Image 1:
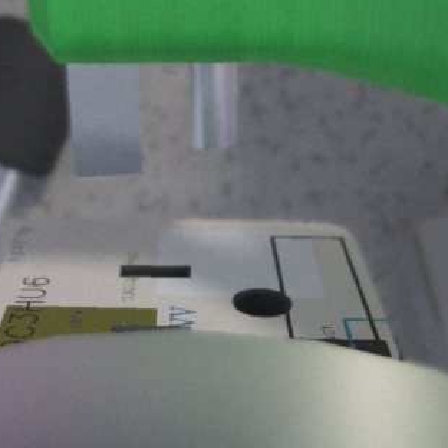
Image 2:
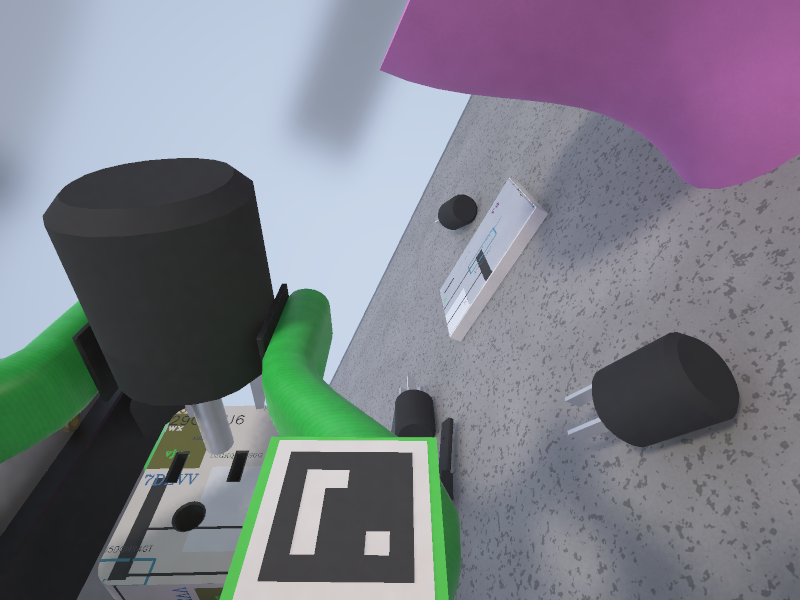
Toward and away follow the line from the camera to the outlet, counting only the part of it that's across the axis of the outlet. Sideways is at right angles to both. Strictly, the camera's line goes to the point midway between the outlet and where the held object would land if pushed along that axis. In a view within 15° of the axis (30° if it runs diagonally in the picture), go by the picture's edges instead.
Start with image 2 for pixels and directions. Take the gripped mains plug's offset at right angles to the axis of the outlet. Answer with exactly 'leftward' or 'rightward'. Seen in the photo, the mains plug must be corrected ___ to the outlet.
leftward

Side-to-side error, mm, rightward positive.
8.2 mm

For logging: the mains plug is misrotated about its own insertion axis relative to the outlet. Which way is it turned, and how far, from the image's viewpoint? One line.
counterclockwise 8 degrees

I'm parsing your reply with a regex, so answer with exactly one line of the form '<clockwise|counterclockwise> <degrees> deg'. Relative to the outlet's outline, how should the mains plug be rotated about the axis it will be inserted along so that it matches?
clockwise 8 deg

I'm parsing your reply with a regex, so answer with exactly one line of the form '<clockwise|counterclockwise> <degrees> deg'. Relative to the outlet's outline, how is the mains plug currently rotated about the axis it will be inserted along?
counterclockwise 8 deg

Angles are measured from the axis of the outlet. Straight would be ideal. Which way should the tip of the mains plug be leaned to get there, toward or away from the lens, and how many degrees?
Away from the lens, 2°

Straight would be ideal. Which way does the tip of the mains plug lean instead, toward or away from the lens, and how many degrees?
Toward the lens, 2°

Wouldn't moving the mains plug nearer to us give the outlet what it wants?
Yes
